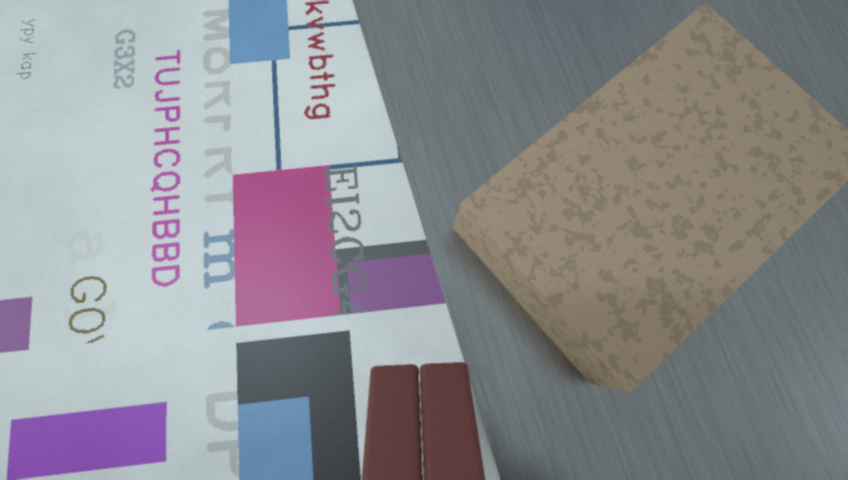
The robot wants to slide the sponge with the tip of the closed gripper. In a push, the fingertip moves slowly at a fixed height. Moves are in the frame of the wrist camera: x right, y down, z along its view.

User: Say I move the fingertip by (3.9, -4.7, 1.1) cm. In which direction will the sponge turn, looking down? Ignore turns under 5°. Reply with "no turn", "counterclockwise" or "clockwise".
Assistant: clockwise

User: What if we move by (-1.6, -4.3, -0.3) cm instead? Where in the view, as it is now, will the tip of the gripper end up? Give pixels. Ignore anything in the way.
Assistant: (357, 229)

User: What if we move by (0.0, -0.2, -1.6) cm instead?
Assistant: (419, 407)

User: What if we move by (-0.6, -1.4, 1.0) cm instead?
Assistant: (400, 330)

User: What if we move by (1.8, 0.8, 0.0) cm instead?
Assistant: (489, 421)

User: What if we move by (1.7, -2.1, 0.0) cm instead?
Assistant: (483, 312)

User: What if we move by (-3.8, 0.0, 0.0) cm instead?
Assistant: (277, 392)
